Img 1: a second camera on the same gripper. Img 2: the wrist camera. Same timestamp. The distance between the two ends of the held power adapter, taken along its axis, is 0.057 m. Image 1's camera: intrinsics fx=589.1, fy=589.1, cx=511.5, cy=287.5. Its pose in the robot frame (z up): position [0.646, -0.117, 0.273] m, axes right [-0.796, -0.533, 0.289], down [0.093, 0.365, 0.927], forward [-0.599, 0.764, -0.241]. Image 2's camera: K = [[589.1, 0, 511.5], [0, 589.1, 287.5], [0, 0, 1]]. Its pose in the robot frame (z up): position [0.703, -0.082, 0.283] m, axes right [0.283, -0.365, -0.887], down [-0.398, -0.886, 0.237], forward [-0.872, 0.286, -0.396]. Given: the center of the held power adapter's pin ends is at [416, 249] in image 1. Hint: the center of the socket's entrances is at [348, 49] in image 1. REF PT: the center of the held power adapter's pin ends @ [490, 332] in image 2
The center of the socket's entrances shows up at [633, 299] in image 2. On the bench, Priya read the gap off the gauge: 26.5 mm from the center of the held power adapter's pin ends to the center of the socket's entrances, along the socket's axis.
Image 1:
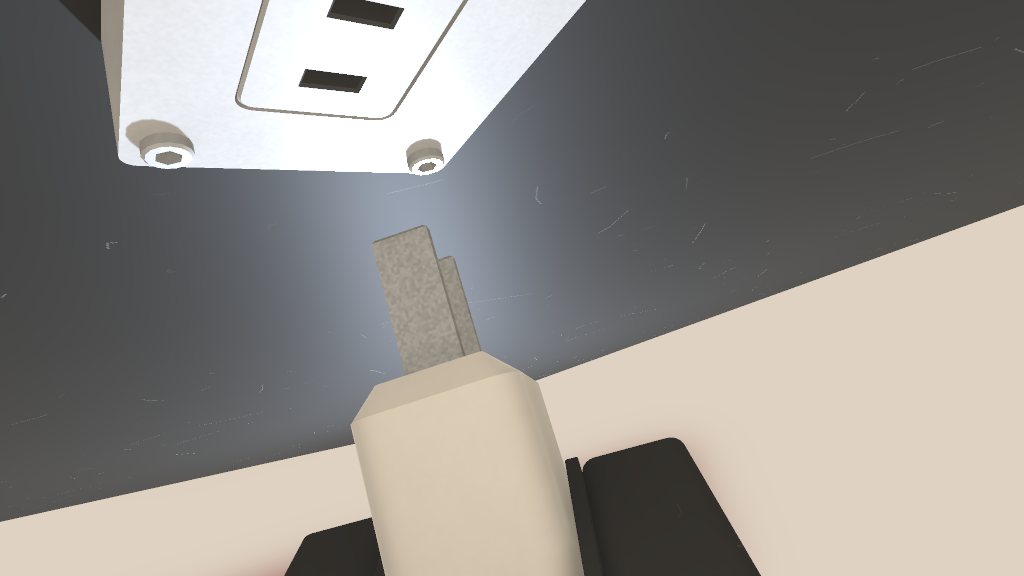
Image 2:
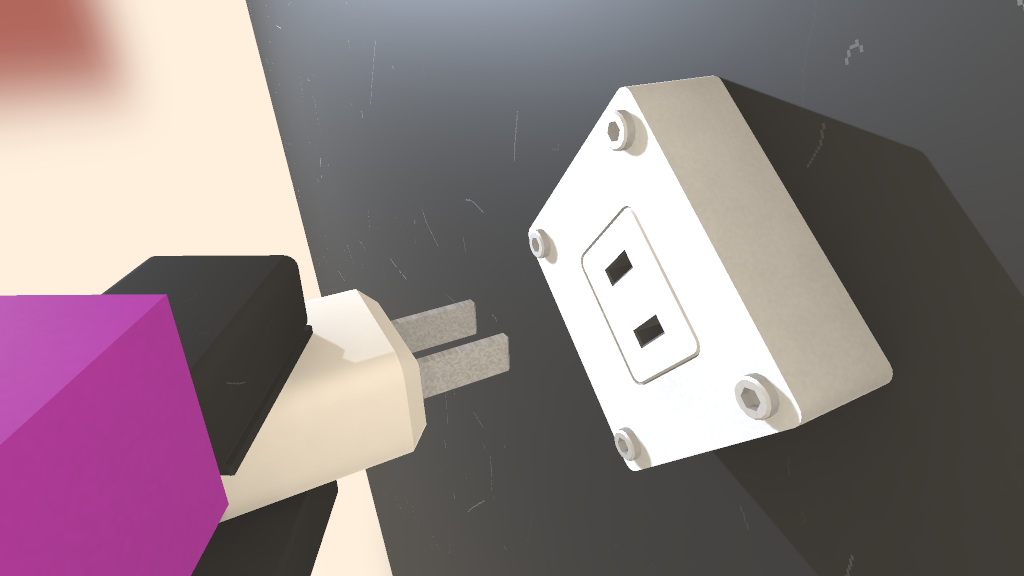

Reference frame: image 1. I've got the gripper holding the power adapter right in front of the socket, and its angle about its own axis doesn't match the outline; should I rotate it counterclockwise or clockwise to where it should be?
Rotate it 41° clockwise.

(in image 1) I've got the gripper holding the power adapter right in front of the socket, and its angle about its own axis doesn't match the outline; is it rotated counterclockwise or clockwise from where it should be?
It's rotated 41° counterclockwise from where it should be.
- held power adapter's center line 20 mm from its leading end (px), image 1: [461, 412]

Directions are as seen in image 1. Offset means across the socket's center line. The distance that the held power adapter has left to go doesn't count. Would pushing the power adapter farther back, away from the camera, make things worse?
Yes

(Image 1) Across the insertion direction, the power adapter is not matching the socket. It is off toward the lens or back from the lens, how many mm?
Back from the lens, 3.7 mm.
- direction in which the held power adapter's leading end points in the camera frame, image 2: [0.89, -0.24, 0.39]
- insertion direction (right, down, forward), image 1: [-0.29, -0.93, 0.24]
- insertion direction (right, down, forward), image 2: [0.89, -0.24, 0.40]
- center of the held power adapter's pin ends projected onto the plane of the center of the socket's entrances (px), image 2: [619, 294]

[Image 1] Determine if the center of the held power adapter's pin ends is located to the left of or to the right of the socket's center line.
right

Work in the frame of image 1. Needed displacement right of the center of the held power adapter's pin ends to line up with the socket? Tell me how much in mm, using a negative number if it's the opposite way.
-1.6
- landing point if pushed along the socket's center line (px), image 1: [365, 65]
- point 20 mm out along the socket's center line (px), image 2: [536, 329]
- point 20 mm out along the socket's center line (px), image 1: [386, 191]
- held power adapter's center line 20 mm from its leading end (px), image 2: [373, 367]
